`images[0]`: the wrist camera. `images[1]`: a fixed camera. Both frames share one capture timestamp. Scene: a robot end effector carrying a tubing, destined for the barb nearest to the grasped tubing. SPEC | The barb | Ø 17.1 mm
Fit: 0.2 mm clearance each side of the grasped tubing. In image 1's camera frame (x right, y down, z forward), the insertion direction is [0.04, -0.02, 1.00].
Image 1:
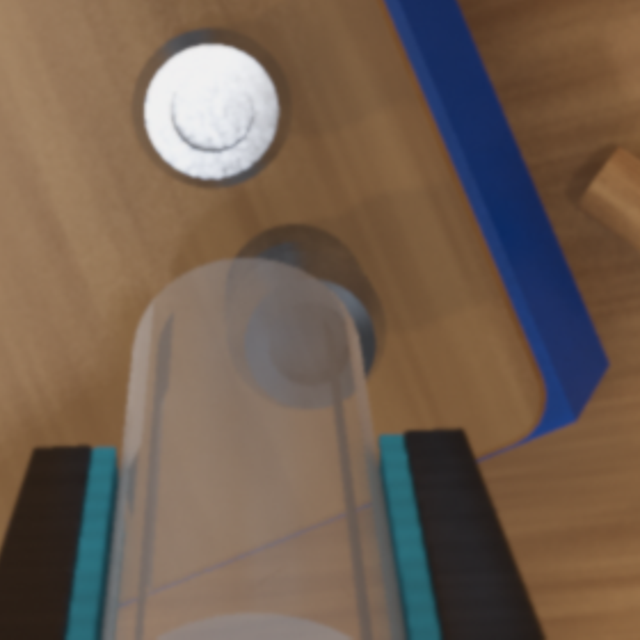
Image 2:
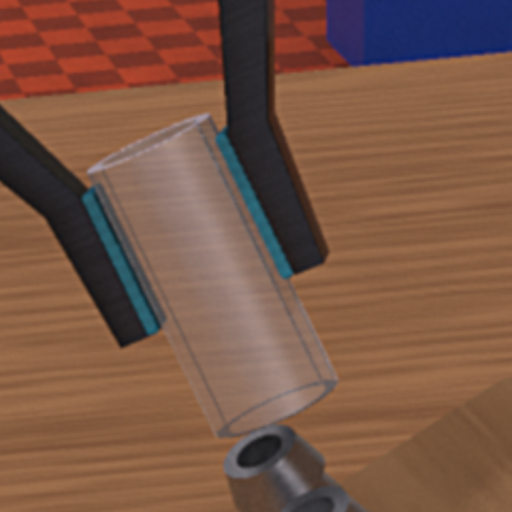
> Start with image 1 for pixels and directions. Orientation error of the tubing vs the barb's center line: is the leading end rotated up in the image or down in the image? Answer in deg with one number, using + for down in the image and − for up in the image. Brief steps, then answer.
Leading end at [246, 357]
30 mm back along its center line: [251, 558]
If it were straight, that would be at [254, 440]
The difference has a component of 125.5 px down in the image
At about 12.61 px/mm, that's 125.5 / 12.61 = 10.0 mm
Its tail end leans asin(10.0 / 30) = 19° that way, so its leading end points up in the image
Final answer: -19
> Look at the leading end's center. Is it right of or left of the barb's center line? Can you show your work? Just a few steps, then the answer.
Leading end at [246, 357], barb at [310, 344]
Gap along the axis ≈ 6.3 mm
Pushed straight on, it lands at [245, 343]
Its miss has a component of 64.9 px left
Scale that way ≈ 9.83 px/mm
Offset = 64.9 / 9.83 = 6.6 mm
Final answer: left
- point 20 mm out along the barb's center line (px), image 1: [324, 390]
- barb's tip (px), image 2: [259, 451]
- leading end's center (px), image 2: [277, 409]
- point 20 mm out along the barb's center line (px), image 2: [201, 361]
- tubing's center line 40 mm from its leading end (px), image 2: [172, 192]
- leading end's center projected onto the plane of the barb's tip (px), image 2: [294, 437]
